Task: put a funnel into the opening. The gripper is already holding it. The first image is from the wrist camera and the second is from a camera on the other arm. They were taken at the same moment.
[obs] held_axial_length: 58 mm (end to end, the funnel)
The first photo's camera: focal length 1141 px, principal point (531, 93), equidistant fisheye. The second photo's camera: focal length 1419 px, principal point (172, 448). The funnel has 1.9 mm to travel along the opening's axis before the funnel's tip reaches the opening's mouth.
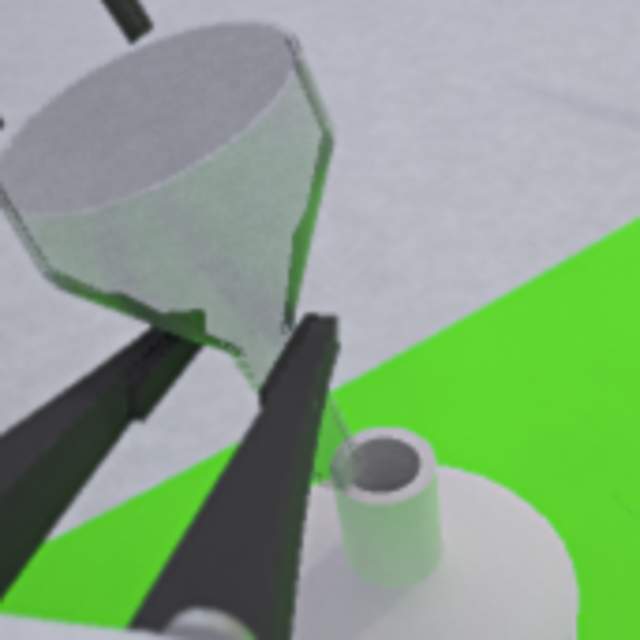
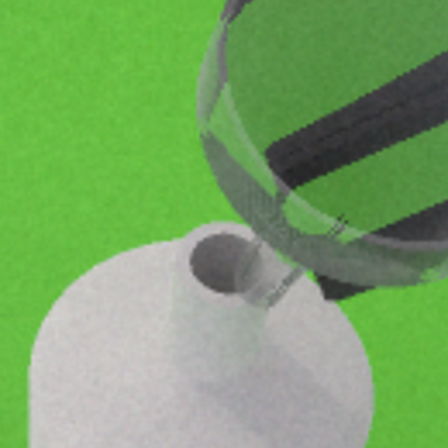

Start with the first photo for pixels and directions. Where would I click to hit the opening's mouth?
(382, 464)
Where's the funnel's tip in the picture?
(339, 469)
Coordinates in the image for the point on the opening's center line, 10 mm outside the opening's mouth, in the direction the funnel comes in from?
(376, 413)
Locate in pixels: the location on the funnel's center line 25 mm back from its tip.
(261, 335)
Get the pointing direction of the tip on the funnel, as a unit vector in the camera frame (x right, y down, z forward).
[0.27, 0.83, 0.49]
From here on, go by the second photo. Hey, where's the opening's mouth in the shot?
(227, 263)
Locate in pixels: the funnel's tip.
(260, 282)
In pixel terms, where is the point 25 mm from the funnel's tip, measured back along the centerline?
(311, 208)
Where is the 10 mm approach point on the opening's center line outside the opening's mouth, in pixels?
(236, 217)
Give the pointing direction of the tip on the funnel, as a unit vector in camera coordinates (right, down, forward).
[-0.18, 0.24, 0.95]
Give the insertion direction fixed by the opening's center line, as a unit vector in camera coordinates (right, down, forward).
[-0.09, 0.48, 0.87]
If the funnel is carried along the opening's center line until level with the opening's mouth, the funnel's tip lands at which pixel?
(258, 291)
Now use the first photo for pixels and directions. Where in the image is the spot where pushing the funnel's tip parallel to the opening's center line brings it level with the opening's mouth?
(340, 478)
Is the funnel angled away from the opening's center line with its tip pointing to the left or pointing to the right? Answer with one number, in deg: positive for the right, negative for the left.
15
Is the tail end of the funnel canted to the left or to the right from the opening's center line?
left
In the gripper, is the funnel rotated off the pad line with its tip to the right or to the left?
right
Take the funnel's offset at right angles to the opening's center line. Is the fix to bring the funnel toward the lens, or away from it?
Away from the lens, 1 mm.
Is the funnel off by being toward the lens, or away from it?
Toward the lens, 1 mm.
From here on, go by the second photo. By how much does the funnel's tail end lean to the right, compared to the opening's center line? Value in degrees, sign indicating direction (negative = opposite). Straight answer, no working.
8
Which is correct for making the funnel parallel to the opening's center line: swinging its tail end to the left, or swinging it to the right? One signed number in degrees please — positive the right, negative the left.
-8
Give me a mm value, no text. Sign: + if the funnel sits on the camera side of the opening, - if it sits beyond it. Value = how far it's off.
3
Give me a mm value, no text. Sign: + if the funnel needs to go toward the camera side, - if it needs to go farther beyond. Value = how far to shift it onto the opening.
-3
